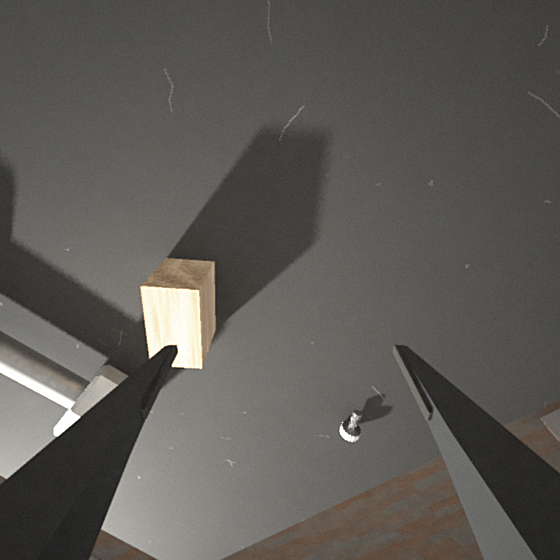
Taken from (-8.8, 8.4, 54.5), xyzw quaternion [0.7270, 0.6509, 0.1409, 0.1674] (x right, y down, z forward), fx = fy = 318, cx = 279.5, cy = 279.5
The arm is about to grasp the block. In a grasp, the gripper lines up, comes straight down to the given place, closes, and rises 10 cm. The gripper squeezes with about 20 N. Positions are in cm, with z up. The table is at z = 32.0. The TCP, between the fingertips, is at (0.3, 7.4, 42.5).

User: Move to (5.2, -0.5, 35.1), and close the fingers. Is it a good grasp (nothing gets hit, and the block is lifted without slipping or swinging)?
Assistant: Yes

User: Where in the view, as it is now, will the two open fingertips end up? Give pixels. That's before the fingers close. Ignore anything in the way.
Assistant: (122, 348) and (254, 348)

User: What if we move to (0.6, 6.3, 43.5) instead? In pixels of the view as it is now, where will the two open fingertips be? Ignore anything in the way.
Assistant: (148, 367) and (374, 368)

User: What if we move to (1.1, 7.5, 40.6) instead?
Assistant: (193, 336) and (383, 336)

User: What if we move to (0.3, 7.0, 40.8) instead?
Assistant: (179, 327) and (373, 327)

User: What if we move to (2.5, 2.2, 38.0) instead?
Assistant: (128, 339) and (285, 339)

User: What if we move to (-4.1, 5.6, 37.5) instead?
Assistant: (153, 229) and (334, 228)

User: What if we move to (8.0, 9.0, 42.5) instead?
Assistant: (239, 455) and (416, 456)

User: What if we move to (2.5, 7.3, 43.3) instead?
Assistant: (182, 394) and (394, 395)

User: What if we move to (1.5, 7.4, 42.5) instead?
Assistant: (184, 367) and (392, 368)
